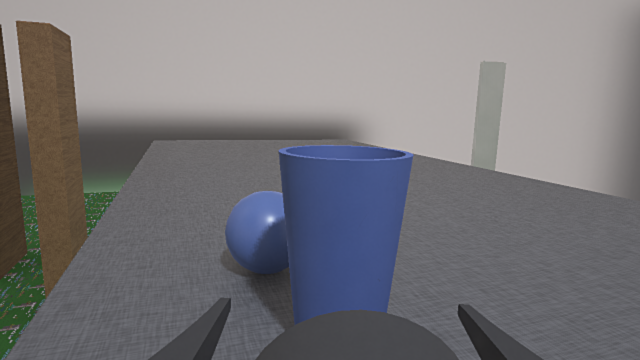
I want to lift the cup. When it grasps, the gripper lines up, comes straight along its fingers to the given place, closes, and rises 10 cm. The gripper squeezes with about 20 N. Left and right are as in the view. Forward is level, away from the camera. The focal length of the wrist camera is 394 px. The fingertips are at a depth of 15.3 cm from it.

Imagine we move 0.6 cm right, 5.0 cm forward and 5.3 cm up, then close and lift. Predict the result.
It's held firmly, and lifts cleanly.

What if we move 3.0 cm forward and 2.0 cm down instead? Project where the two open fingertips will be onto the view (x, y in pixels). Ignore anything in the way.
[245, 310] and [432, 315]
